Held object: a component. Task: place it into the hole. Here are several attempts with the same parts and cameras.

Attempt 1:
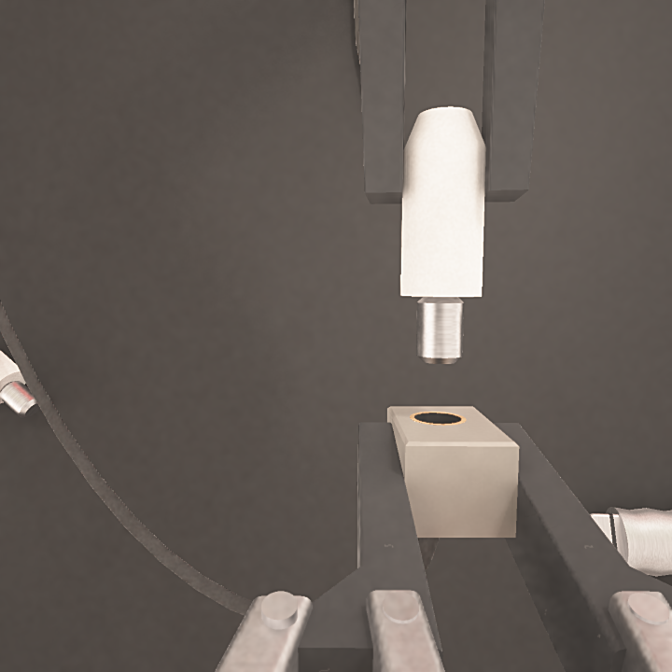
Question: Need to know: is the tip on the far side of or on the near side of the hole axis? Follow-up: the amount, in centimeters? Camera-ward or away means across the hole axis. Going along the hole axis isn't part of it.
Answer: 0.00 cm
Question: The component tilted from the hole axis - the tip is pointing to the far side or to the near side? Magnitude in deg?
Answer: 0.0°
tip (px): [439, 361]
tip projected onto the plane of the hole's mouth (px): [437, 418]
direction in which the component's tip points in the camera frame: [0.00, 1.00, 0.10]

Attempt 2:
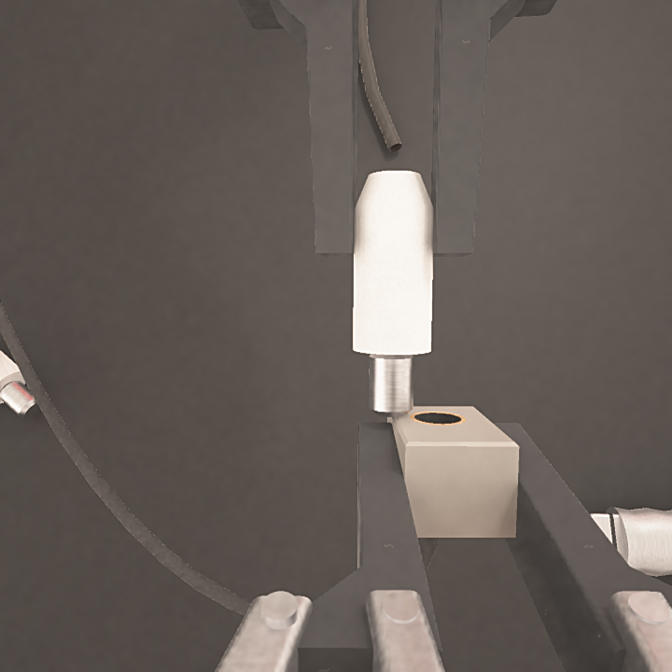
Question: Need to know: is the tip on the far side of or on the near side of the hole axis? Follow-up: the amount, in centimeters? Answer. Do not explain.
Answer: far side, 0.03 cm
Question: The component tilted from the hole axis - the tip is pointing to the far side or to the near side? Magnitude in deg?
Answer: 0.0°
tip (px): [390, 413]
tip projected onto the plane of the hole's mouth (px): [390, 415]
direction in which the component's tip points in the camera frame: [0.00, 1.00, 0.10]

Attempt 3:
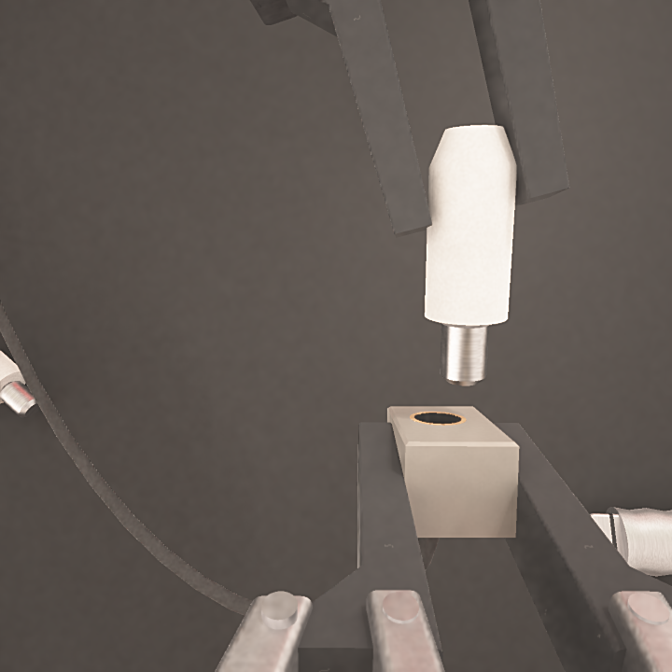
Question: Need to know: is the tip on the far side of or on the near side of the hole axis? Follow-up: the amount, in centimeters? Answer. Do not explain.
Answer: far side, 0.13 cm
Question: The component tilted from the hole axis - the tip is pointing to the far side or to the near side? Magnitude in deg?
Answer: far side, 8.3°
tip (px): [462, 380]
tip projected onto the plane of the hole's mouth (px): [461, 418]
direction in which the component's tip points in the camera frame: [0.02, 0.97, 0.24]
